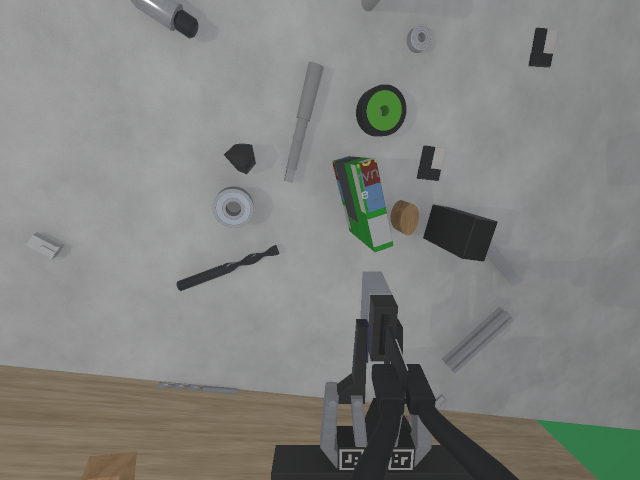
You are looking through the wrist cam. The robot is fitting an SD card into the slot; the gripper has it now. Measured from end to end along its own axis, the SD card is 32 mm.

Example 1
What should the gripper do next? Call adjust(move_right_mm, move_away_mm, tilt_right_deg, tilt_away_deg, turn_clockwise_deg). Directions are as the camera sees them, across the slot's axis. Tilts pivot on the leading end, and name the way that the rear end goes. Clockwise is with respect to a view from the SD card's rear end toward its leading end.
adjust(0.0, 0.0, 0, 0, 0)

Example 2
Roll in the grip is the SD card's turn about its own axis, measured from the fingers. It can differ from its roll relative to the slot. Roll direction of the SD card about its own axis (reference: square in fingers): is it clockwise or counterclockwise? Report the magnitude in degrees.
0°

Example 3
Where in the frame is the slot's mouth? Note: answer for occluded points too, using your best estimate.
[384, 335]

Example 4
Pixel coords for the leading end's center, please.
[387, 344]

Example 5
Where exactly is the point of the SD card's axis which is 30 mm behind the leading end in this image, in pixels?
[402, 389]

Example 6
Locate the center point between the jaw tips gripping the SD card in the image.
[395, 371]

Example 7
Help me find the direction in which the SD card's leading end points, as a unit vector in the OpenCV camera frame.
[0.00, -0.31, 0.95]

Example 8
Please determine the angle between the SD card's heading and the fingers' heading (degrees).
0°

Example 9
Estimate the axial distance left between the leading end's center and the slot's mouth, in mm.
8.1 mm

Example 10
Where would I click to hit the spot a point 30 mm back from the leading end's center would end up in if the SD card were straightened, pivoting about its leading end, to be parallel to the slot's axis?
[402, 389]

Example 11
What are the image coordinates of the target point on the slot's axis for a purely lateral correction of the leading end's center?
[387, 344]

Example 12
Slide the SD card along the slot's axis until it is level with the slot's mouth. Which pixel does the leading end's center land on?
[384, 335]

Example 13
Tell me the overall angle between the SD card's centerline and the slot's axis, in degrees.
0°
